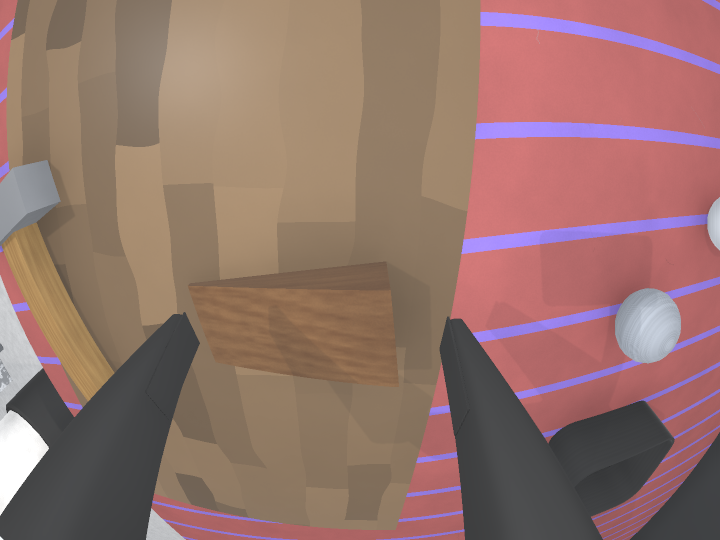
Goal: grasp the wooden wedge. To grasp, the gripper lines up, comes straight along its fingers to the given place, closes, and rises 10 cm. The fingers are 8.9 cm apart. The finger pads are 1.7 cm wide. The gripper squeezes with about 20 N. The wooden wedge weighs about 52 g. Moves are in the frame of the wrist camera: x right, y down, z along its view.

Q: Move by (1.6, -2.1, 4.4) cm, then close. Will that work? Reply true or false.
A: false
